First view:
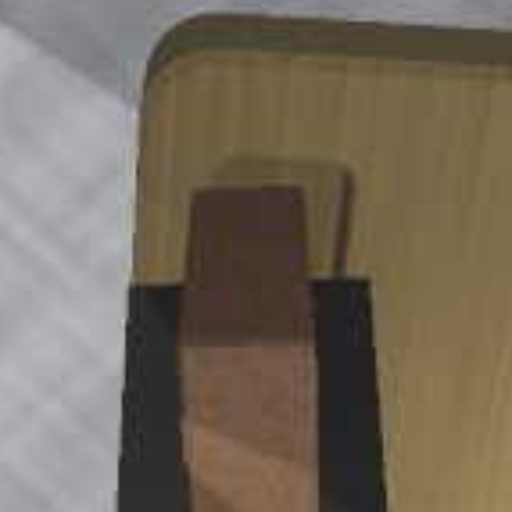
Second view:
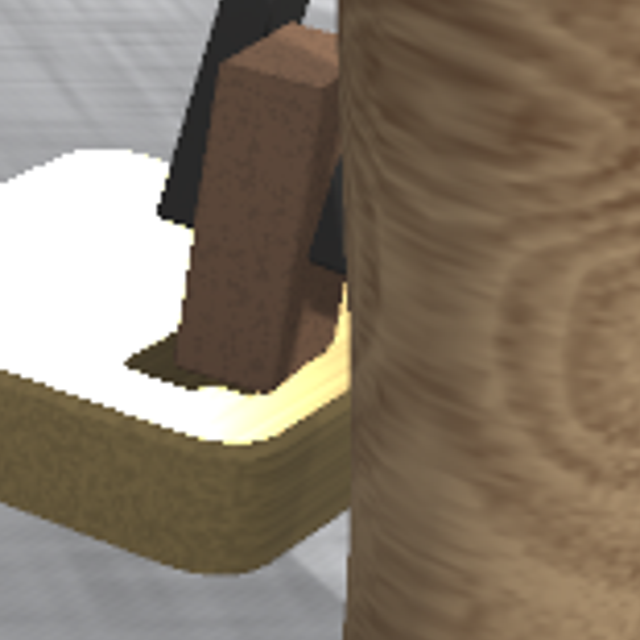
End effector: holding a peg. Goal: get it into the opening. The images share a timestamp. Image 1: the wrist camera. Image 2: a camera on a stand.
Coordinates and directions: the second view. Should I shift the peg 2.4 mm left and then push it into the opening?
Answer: Not yet. Twist the peg 7° clockwise, as seen from its back end. Then make that move, and push it straight in.
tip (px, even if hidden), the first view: [250, 269]
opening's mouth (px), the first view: [275, 258]
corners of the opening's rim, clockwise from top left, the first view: [215, 157], [355, 166], [332, 353], [201, 345]
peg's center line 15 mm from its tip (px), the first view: [250, 349]
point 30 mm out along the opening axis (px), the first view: [291, 431]
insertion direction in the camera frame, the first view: [0.02, -0.47, 0.88]
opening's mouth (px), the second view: [227, 354]
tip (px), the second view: [254, 355]
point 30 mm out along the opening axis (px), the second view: [270, 37]
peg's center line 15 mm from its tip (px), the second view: [280, 200]
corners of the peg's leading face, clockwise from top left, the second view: [175, 367], [241, 316], [330, 343], [267, 396]
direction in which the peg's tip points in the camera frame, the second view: [-0.10, 0.88, 0.46]
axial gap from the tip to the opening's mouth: 0.3 mm
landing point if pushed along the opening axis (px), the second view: [253, 358]
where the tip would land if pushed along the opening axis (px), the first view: [250, 267]
